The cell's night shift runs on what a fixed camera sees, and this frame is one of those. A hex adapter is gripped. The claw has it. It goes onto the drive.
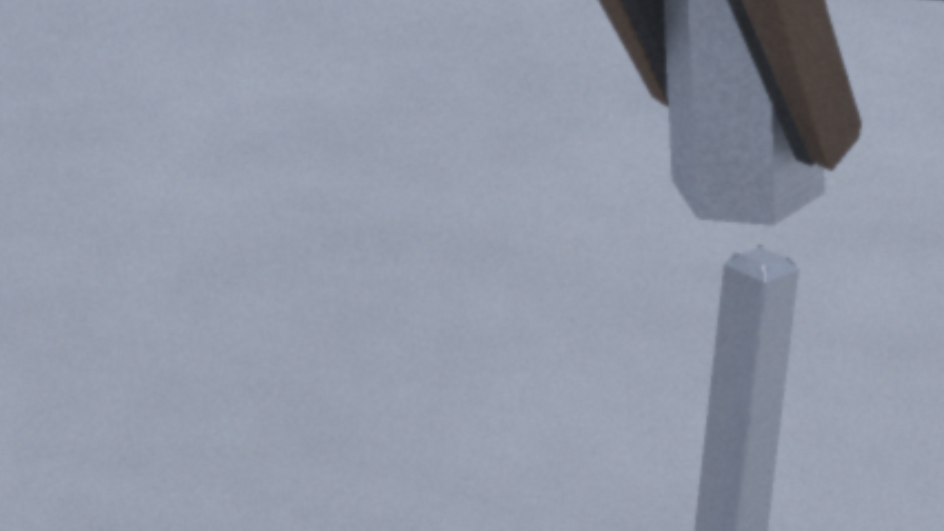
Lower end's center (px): [747, 189]
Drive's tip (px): [762, 255]
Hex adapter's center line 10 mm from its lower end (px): [744, 103]
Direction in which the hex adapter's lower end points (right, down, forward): [0.12, 0.89, 0.44]
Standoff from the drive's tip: 23 mm
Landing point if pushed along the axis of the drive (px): [724, 391]

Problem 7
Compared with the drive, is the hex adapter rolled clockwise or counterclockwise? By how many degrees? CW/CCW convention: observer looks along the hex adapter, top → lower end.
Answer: 0.0°

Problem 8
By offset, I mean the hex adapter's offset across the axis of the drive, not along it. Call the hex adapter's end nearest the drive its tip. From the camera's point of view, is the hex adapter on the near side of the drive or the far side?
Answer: The near side.

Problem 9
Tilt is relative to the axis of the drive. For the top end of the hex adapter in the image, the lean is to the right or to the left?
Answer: left

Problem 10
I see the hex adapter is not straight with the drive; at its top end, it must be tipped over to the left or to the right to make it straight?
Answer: It must be tipped to the right.

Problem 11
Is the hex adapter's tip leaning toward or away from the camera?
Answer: It's leaning away from the camera.

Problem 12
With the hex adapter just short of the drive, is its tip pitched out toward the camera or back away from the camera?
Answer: Back away from the camera
